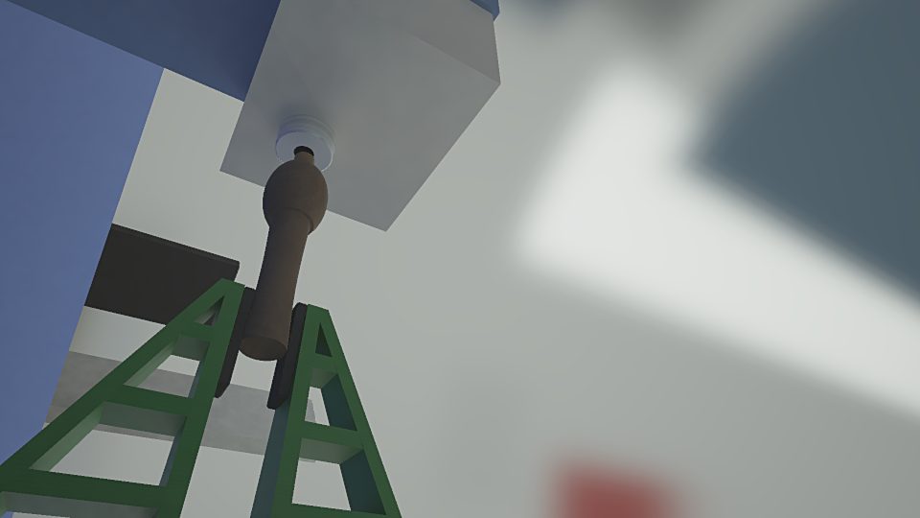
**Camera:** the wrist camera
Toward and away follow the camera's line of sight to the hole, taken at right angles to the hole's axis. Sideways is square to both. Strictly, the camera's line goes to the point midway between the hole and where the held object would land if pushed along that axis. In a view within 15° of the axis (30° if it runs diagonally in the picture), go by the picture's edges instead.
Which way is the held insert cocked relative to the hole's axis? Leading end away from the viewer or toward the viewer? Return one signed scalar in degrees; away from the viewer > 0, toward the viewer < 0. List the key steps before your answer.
Leading end at (304, 159)
50 mm back along its center line: (268, 323)
If it were straight, that would be at (265, 330)
The difference has a component of 7.6 px toward the viewer
At about 2.55 px/mm, that's 7.6 / 2.55 = 3.0 mm
Its back end leans asin(3.0 / 50) = 3° that way, so its leading end points away from the viewer
Answer: 3
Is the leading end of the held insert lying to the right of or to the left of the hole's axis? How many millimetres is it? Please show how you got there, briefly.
Leading end at (304, 159), hole at (303, 153)
Gap along the axis ≈ 5.3 mm
Pushed straight in, it lands at (307, 145)
Its miss has a component of 2.1 px to the right
Scale that way ≈ 4.02 px/mm
Offset = 2.1 / 4.02 = 0.5 mm
Answer: right, 0.5 mm
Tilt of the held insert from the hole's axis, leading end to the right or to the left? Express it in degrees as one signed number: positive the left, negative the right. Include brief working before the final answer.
Leading end at (304, 159)
50 mm back along its center line: (268, 323)
If it were straight, that would be at (265, 330)
The difference has a component of 1.5 px to the right
At about 5.41 px/mm, that's 1.5 / 5.41 = 0.3 mm
Its back end leans asin(0.3 / 50) = 0° that way
Answer: 0
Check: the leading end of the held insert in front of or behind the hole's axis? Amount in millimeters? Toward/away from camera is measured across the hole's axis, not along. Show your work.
Leading end at (304, 159), hole at (303, 153)
Gap along the axis ≈ 5.3 mm
Pushed straight in, it lands at (307, 145)
Its miss has a component of 8.7 px toward the viewer
Scale that way ≈ 2.84 px/mm
Offset = 8.7 / 2.84 = 3.1 mm
Answer: in front, 3.1 mm
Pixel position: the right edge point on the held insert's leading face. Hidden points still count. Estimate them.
(314, 161)
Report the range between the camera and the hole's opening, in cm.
14.9 cm
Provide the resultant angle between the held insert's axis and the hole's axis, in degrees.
3°
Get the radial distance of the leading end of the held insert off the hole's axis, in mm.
3.1 mm
